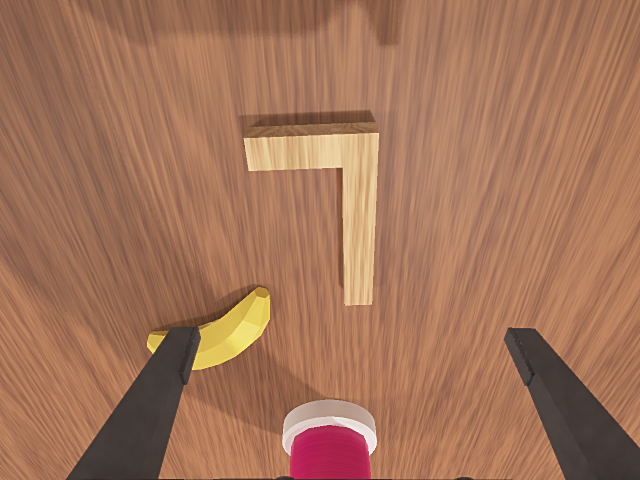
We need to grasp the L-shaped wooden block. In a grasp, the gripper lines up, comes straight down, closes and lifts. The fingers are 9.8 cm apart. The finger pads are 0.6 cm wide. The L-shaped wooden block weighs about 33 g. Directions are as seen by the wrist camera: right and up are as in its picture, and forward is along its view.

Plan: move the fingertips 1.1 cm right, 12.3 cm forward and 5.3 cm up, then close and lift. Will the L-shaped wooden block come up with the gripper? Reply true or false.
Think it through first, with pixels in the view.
Open fingertips: (274, 201) and (434, 201)
Their height above the table: 0.6 cm
Way in: clear.
The fingers overlap it by 1.1 cm from their tips.
Width at the pads: 1.8 cm
Once gripped, the pads press on it head-on.
Weight: about 33 g
Center of mass: (341, 203), 1.0 cm horizontally from the middle of where it's gripped
The pads can hold that.
Answer: true

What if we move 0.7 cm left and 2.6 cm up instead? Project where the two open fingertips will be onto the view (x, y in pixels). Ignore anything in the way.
(176, 252) and (482, 253)

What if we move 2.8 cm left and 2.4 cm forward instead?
(144, 318) and (404, 319)
